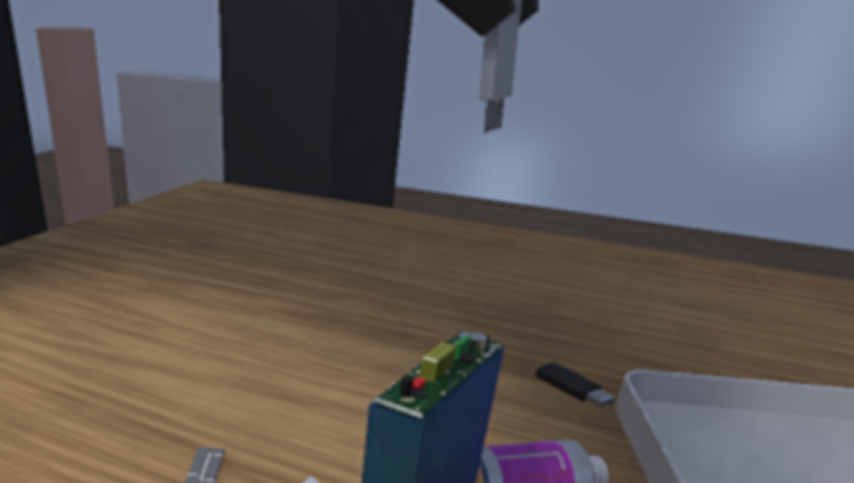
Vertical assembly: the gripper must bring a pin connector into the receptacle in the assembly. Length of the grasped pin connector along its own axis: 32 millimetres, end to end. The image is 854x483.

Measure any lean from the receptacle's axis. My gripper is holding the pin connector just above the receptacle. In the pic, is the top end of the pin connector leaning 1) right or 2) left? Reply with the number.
2

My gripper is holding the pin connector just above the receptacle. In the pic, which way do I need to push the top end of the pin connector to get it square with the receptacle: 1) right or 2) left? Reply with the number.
1

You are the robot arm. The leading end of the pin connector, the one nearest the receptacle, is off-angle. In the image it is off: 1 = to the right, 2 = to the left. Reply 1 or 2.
1

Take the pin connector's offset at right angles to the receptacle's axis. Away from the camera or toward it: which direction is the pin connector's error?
Toward the camera.

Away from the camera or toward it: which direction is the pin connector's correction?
Away from the camera.

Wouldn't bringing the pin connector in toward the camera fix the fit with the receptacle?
No

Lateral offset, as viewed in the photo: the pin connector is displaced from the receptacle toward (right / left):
Right
